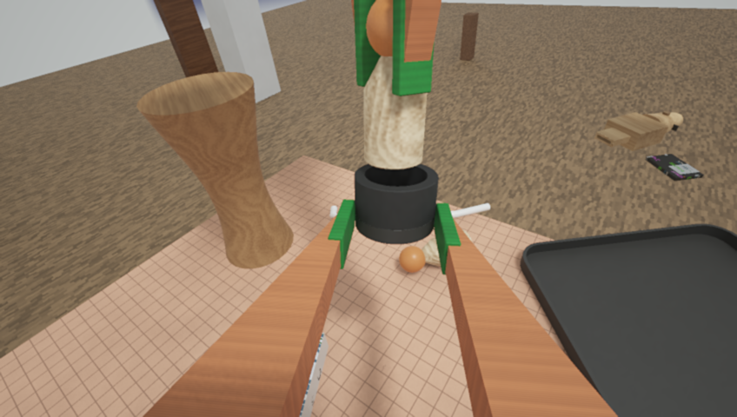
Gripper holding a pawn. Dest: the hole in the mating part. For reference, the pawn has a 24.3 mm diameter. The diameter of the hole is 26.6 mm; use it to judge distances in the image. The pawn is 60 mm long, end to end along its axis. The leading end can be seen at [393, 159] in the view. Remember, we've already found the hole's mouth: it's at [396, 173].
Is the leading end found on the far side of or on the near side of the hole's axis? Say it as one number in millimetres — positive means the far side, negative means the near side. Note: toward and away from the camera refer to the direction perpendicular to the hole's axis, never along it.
2.0

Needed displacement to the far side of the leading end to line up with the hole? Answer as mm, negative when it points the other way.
-2.0
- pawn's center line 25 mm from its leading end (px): [394, 97]
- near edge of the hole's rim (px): [395, 186]
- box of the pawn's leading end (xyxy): [365, 150, 420, 169]
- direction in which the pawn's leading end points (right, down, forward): [0.01, 0.89, 0.46]
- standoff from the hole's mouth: 5.7 mm
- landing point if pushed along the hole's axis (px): [392, 172]
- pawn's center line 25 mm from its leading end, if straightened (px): [394, 97]
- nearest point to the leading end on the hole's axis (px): [396, 161]
